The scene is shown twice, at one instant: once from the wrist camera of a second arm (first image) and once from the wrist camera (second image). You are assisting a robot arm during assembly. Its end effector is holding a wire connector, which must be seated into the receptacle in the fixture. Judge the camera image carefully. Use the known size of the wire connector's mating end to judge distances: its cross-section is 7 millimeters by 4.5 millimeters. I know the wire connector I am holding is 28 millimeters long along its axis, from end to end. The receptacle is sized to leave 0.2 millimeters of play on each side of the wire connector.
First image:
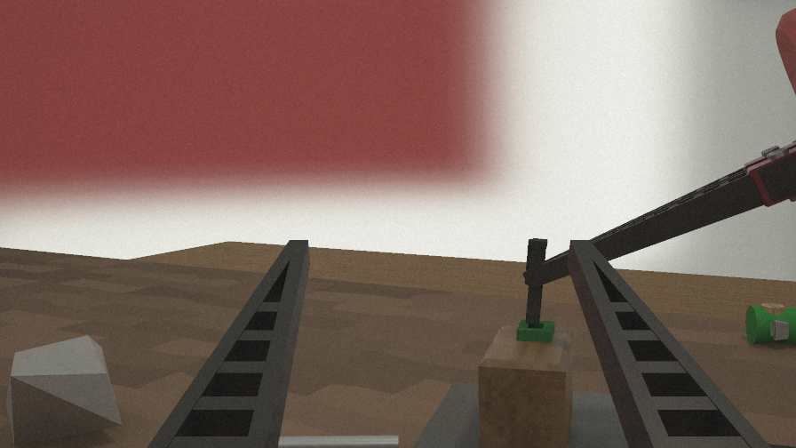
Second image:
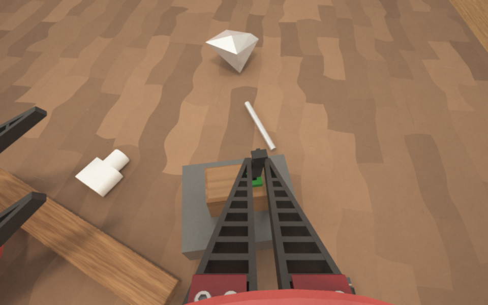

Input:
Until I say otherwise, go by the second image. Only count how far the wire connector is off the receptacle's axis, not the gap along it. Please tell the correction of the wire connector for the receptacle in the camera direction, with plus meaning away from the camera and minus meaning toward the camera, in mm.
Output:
-2.0 mm

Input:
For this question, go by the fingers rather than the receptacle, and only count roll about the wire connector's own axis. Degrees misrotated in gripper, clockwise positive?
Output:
-10°

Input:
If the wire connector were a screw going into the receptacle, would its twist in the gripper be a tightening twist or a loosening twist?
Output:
It would be a loosening twist of 10 degrees.

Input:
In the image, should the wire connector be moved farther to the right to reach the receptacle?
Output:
No

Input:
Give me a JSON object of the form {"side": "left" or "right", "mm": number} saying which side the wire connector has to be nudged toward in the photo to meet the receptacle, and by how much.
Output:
{"side": "left", "mm": 2.6}

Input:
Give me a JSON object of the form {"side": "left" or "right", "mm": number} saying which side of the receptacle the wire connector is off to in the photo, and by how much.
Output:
{"side": "right", "mm": 2.6}

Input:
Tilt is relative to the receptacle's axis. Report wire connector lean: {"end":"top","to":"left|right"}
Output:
{"end":"top","to":"right"}

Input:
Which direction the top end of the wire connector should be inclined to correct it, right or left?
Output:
It should be inclined to the left.

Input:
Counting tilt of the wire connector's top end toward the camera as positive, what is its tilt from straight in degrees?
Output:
4°

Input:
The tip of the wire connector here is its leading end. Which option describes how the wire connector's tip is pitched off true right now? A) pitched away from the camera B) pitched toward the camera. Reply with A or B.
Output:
A
